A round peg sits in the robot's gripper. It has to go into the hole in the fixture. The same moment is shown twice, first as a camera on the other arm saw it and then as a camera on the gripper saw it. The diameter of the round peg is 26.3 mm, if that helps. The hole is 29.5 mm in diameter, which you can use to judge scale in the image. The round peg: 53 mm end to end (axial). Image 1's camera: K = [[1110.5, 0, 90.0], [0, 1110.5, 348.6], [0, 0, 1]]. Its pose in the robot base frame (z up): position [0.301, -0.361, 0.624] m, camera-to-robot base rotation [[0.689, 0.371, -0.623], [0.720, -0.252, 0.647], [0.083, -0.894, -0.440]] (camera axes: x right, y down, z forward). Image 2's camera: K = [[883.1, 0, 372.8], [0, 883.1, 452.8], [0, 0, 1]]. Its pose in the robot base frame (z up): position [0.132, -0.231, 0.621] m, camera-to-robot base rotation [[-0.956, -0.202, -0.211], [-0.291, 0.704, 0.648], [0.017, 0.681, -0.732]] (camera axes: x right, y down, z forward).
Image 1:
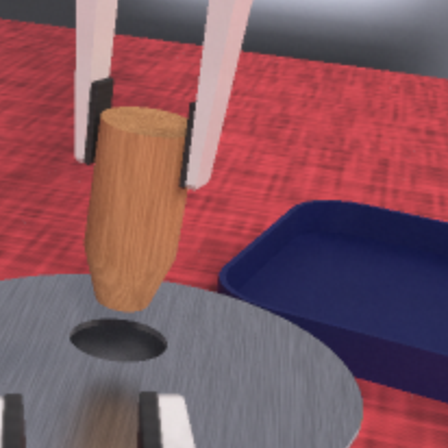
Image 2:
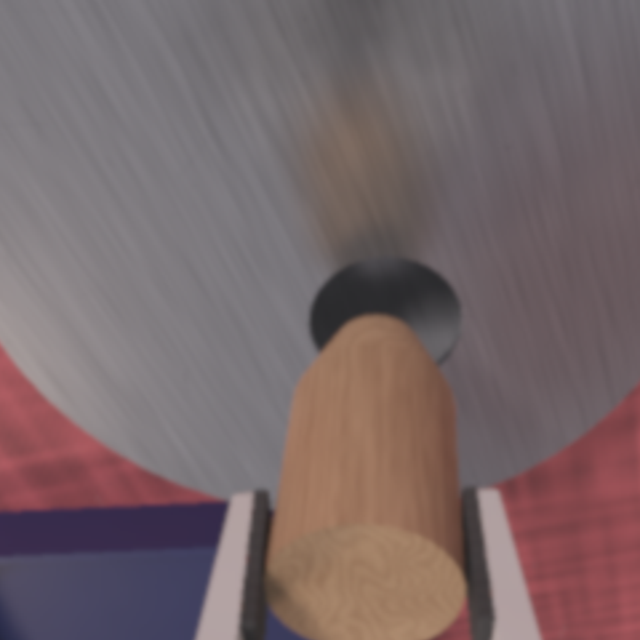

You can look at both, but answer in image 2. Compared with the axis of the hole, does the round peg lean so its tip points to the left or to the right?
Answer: right

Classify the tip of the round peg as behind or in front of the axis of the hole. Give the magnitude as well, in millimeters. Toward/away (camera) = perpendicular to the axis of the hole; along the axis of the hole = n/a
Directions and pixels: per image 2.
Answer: in front, 5 mm

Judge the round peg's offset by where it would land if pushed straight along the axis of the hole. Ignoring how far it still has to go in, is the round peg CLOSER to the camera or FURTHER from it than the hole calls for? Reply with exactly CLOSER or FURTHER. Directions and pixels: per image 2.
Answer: CLOSER

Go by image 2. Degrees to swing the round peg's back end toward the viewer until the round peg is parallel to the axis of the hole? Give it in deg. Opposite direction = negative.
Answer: -1
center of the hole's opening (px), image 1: [118, 339]
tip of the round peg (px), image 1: [122, 299]
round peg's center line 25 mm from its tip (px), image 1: [134, 218]
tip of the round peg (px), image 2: [377, 353]
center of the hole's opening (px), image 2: [385, 324]
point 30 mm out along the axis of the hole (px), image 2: [390, 428]
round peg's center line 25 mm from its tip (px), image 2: [371, 449]
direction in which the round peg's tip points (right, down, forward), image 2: [0.03, -0.68, 0.74]
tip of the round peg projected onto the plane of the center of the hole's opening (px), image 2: [375, 304]
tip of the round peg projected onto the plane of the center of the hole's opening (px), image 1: [117, 346]

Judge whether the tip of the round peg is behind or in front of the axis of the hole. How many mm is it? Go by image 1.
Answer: in front, 5 mm

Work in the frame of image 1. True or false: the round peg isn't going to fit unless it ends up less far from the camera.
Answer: False
